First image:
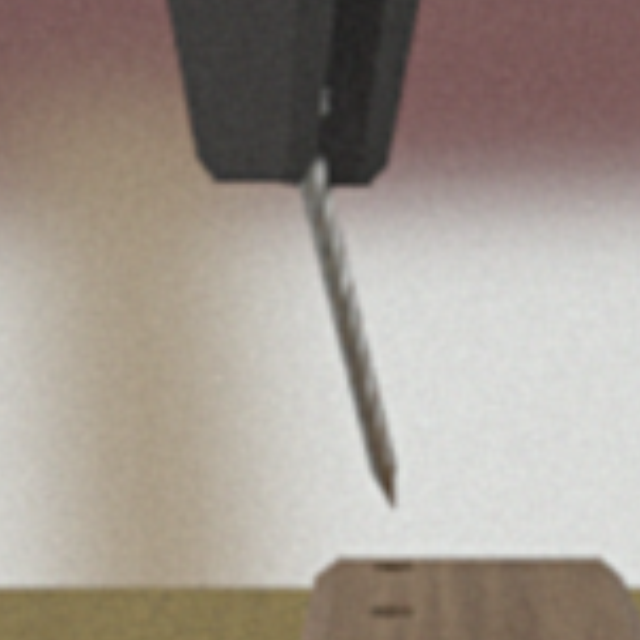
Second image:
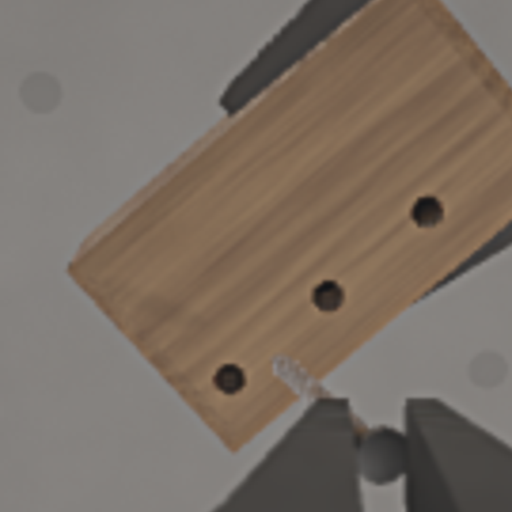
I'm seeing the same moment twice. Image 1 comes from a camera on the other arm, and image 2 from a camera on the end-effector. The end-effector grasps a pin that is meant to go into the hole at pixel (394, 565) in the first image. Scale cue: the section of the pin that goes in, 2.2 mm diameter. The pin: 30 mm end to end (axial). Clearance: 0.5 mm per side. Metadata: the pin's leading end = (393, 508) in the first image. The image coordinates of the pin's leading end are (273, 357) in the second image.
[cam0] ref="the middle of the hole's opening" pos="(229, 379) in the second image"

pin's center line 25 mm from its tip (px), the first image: (313, 180)
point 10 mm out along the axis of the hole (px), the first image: (393, 442)
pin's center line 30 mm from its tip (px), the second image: (382, 455)
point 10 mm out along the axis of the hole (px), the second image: (229, 404)
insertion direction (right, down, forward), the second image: [-0.07, -0.22, 0.97]
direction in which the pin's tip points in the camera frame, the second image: [-0.34, -0.26, 0.90]
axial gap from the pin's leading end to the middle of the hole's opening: 6.0 mm
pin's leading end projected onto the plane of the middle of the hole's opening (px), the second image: (271, 343)
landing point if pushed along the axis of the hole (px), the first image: (393, 584)
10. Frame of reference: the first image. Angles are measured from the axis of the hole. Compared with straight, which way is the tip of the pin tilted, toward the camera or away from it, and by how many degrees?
Away from the camera, 9.9°
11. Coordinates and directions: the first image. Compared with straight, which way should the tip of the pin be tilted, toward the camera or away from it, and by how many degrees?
Toward the camera, 9.9°
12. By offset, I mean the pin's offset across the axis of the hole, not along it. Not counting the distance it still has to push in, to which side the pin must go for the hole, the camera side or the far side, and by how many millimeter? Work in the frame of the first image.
To the far side, 5.7 mm.
